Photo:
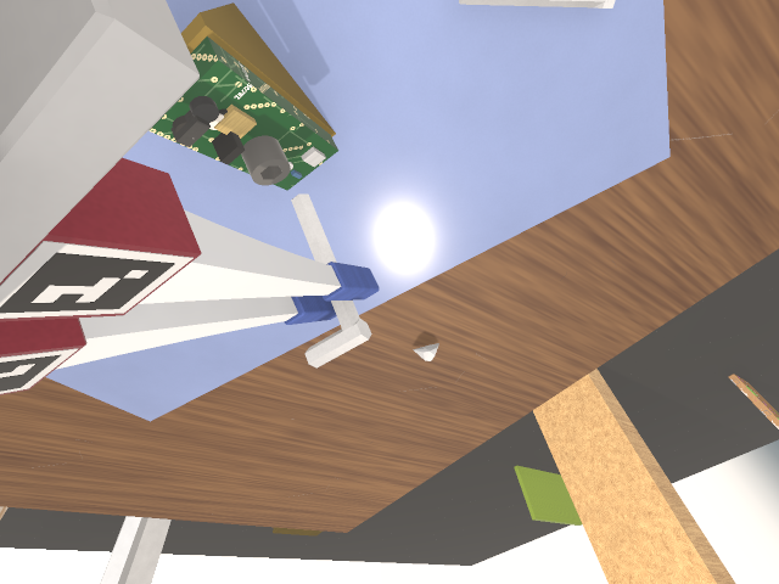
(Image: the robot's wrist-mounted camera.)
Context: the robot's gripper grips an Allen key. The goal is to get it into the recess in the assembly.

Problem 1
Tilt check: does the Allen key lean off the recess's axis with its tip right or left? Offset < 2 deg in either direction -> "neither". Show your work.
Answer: Tip at (300, 199)
50 mm back along its center line: (349, 319)
If it were straight, that would be at (358, 318)
The difference has a component of 8.5 px left
At about 2.96 px/mm, that's 8.5 / 2.96 = 2.9 mm
Its back end leans asin(2.9 / 50) = 3° that way, so its tip points right
Final answer: right
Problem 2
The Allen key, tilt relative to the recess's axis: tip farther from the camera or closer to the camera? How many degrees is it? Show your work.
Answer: If it were straight, the Allen key would be seen about 61° from end-on
It's seen about 56° from end-on
Its back end leans 61 - 56 = 5° closer to the camera, so its tip points farther from the camera
Final answer: 5 deg farther
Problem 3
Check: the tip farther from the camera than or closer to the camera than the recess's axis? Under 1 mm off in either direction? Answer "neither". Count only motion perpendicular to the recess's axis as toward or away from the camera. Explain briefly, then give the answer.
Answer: Tip at (300, 199), recess at (271, 172)
Gap along the axis ≈ 11.8 mm
Pushed straight in, it lands at (288, 173)
Its miss has a component of 6.7 px farther from the camera
Scale that way ≈ 1.62 px/mm
Offset = 6.7 / 1.62 = 4.1 mm
Final answer: farther
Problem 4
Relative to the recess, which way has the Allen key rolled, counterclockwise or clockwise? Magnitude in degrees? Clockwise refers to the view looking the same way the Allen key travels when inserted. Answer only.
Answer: 3 deg counterclockwise
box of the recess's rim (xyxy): [260, 166, 282, 179]
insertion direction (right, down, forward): [-0.45, -0.88, 0.18]
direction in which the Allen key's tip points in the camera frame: [-0.39, -0.88, 0.28]
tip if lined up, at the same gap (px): (284, 199)
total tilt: 6 deg
